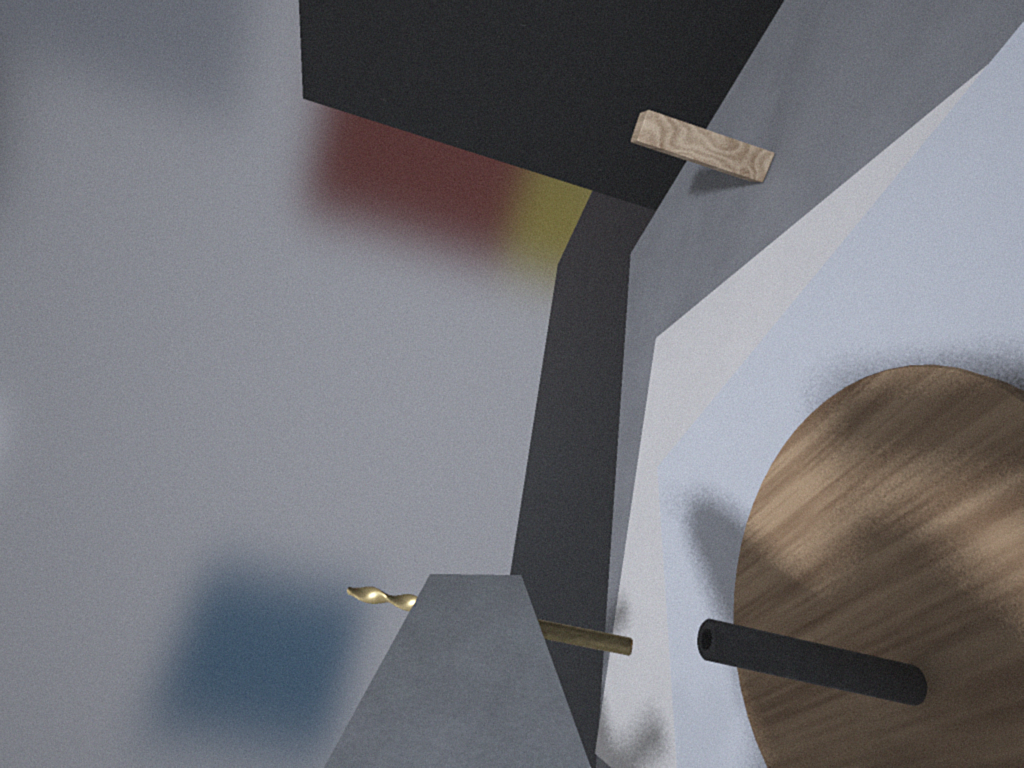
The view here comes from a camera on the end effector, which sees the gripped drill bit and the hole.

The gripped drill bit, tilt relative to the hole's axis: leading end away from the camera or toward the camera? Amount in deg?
toward, 17°
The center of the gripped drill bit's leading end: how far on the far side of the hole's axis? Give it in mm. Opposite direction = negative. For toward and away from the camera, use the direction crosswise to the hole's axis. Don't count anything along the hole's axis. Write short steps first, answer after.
Leading end at (631, 647), hole at (706, 638)
Gap along the axis ≈ 21.5 mm
Pushed straight in, it lands at (740, 670)
Its miss has a component of 37.1 px toward the camera
Scale that way ≈ 2.74 px/mm
Offset = 37.1 / 2.74 = 13.5 mm
Answer: -13.5
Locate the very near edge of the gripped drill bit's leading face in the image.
(632, 647)
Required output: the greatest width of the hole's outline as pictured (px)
22 px
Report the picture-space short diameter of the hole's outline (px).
10 px
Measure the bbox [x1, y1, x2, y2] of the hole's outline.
[700, 628, 711, 649]
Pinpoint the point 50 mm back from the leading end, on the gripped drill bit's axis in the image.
(368, 594)
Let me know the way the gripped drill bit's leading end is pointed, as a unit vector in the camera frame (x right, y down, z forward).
[0.98, 0.14, -0.14]
